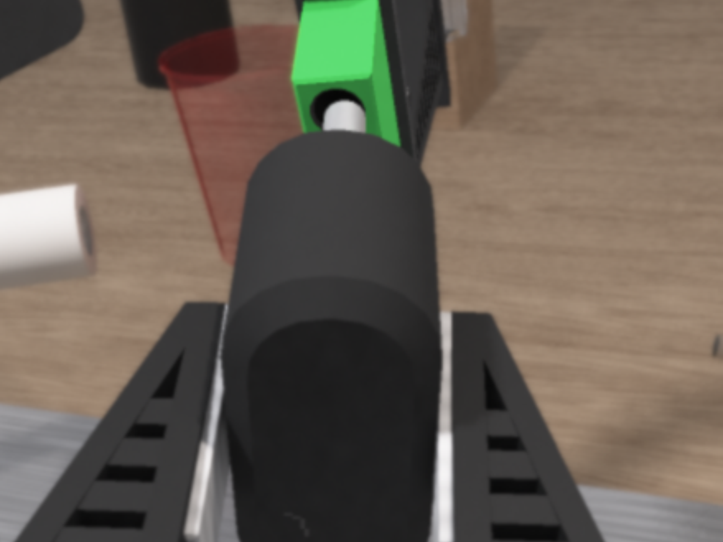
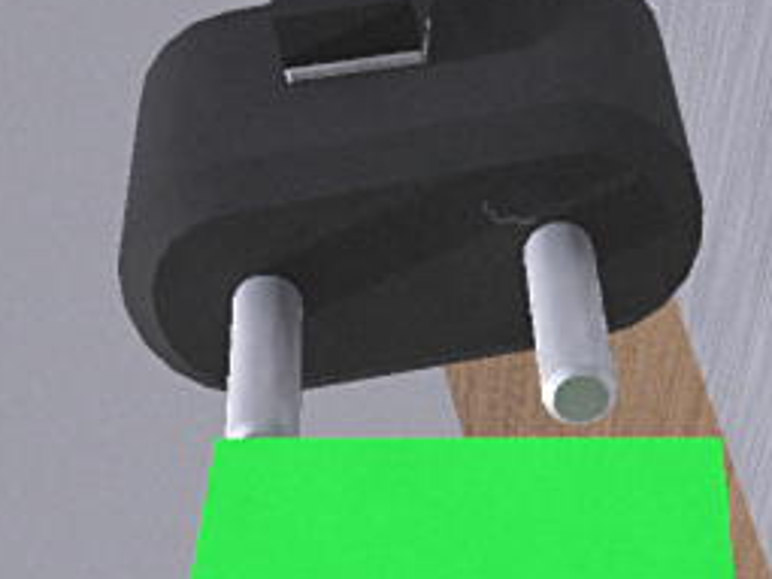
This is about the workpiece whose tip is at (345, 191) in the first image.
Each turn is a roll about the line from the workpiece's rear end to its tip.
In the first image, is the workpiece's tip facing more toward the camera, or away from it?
Away
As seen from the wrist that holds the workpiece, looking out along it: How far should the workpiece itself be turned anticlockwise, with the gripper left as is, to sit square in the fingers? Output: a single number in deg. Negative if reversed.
0
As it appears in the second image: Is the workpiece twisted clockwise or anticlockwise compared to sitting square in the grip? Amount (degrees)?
0°
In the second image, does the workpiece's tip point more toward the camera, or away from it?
Toward
